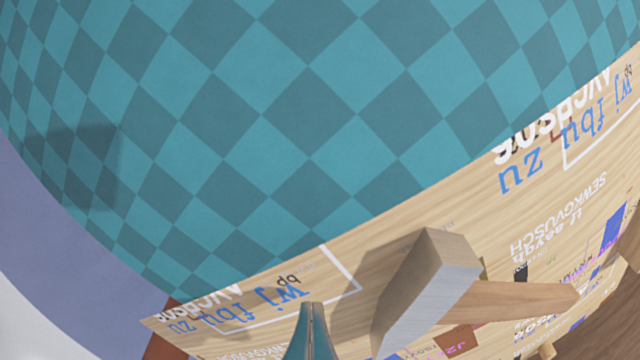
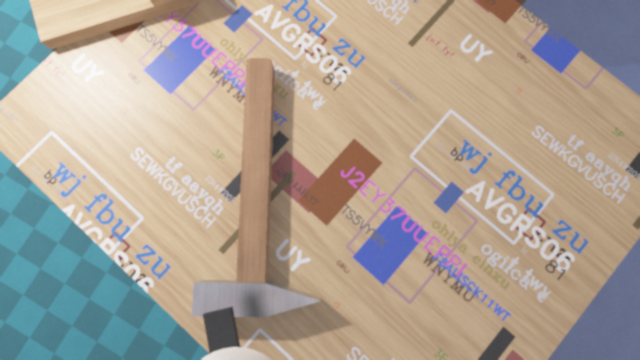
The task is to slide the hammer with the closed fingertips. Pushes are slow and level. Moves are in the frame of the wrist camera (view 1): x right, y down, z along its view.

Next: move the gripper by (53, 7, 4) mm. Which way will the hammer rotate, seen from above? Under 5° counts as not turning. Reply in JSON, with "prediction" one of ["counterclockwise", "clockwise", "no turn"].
{"prediction": "no turn"}

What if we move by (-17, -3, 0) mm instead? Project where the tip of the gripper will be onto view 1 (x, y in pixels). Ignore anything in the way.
(275, 298)
